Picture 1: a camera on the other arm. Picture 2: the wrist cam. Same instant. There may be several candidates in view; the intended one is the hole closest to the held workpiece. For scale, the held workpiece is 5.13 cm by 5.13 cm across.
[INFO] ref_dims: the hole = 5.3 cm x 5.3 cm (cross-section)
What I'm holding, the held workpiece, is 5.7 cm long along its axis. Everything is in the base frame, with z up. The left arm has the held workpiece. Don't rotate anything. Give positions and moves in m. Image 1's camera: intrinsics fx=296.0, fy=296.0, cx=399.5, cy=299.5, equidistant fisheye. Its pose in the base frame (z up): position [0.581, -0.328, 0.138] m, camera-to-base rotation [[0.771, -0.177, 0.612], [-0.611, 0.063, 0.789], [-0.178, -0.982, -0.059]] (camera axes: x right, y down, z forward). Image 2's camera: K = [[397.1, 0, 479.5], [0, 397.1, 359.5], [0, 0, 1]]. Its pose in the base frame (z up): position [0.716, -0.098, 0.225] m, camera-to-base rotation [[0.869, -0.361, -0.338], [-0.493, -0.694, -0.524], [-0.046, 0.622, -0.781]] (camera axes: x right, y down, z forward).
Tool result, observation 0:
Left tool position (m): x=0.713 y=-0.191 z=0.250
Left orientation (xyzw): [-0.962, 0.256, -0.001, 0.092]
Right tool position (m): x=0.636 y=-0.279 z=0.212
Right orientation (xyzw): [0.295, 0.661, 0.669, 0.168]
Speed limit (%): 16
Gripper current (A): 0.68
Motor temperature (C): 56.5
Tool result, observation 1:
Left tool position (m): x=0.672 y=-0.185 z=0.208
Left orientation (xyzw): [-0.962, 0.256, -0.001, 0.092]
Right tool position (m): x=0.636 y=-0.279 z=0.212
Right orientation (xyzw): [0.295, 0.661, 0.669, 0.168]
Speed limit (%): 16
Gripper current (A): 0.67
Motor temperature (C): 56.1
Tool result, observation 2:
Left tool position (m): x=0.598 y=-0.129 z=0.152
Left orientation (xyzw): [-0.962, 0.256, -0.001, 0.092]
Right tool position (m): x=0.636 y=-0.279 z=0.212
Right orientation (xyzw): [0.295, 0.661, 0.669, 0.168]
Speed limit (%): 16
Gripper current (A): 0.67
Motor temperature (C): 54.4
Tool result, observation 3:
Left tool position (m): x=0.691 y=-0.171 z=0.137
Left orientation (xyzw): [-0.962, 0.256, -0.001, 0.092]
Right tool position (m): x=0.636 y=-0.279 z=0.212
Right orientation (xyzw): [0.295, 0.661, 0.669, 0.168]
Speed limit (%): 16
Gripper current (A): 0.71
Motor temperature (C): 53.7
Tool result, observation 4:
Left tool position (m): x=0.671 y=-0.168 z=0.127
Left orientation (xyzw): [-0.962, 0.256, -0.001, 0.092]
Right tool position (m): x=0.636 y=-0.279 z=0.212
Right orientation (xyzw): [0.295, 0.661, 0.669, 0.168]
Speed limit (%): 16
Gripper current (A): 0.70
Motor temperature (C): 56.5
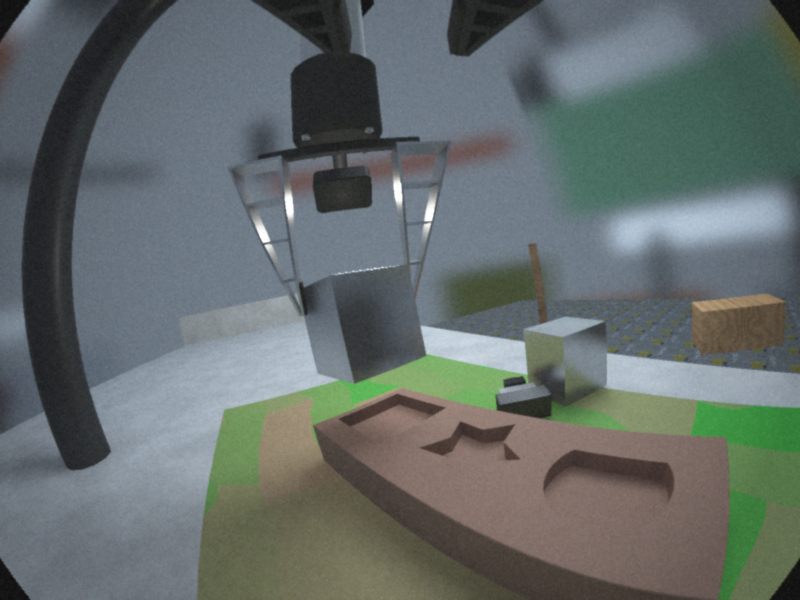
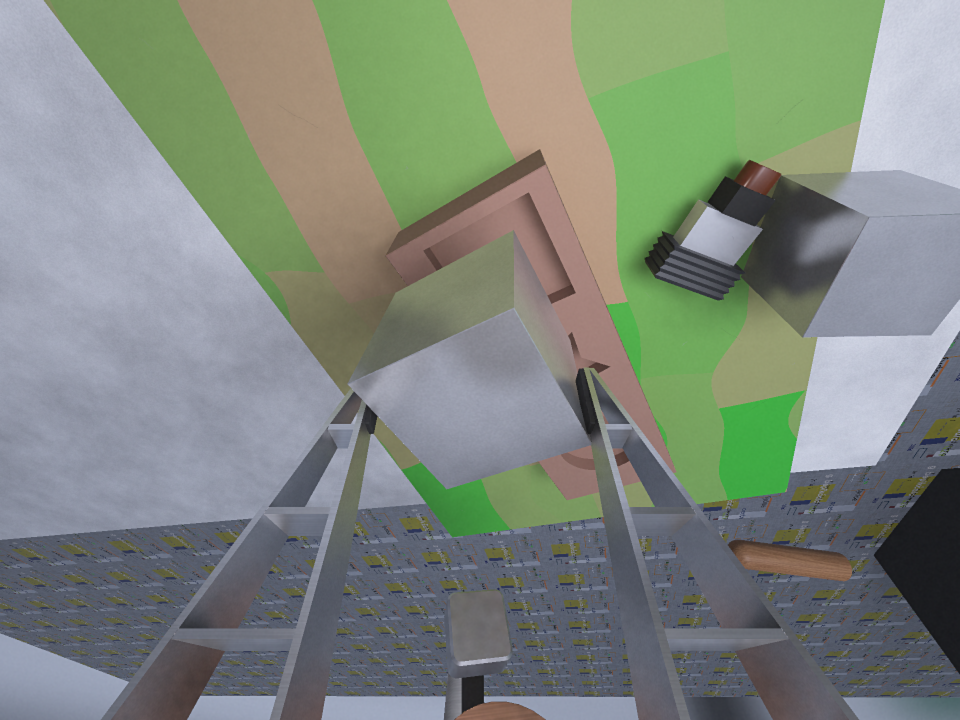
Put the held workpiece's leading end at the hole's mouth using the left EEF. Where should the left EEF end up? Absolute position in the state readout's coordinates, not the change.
x=0.677 y=-0.170 z=0.090
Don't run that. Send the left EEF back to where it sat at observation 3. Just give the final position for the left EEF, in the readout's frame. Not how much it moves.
x=0.691 y=-0.171 z=0.137
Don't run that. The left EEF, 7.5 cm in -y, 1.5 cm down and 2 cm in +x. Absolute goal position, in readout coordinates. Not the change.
x=0.691 y=-0.243 z=0.112
